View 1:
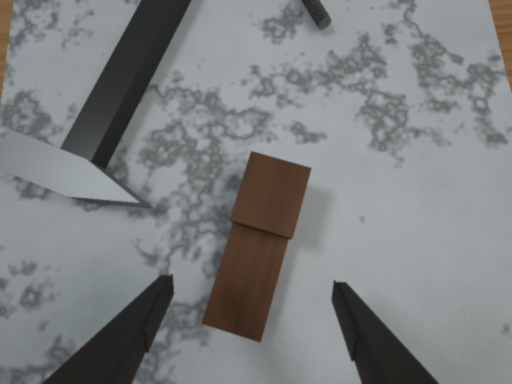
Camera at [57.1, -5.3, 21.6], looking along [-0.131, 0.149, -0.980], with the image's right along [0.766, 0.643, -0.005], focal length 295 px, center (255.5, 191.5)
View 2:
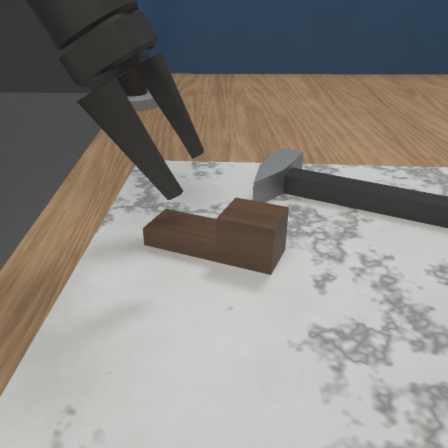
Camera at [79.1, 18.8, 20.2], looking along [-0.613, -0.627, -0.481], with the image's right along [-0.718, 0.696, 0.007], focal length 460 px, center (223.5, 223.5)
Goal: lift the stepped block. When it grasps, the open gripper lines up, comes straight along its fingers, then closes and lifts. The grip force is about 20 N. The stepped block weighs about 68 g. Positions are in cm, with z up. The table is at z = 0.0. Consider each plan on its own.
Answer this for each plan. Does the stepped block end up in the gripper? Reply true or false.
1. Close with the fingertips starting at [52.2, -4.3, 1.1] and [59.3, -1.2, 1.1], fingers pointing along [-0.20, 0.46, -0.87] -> true
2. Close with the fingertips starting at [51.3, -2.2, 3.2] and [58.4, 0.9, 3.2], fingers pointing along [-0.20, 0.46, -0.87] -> true
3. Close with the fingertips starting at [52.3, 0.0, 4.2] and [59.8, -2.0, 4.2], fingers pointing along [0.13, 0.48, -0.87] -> false
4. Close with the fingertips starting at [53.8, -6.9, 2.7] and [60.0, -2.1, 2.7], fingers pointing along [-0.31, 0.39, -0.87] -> false
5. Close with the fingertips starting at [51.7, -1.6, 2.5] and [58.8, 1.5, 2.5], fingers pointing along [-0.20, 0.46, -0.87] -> true
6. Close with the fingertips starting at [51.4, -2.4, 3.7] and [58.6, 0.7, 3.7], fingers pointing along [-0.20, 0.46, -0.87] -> true
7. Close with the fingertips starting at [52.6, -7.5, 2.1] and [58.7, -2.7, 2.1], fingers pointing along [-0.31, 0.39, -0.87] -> false
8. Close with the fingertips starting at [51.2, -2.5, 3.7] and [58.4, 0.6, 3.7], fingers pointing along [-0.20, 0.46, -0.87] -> true
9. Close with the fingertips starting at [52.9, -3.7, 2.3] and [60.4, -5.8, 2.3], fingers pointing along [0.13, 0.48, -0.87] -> false
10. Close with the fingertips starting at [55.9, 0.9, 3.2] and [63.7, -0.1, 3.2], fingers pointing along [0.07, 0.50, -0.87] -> false
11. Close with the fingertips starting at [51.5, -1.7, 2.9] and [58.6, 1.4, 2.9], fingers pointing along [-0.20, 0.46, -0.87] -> true
